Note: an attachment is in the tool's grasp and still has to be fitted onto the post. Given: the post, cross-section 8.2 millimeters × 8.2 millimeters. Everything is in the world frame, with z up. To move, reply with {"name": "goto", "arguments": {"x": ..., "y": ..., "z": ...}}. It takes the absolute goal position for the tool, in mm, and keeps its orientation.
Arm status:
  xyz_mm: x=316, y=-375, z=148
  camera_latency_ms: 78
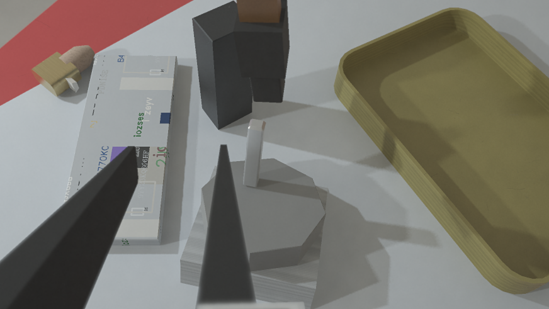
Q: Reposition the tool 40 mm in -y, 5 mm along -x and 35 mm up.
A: {"name": "goto", "arguments": {"x": 311, "y": -415, "z": 183}}
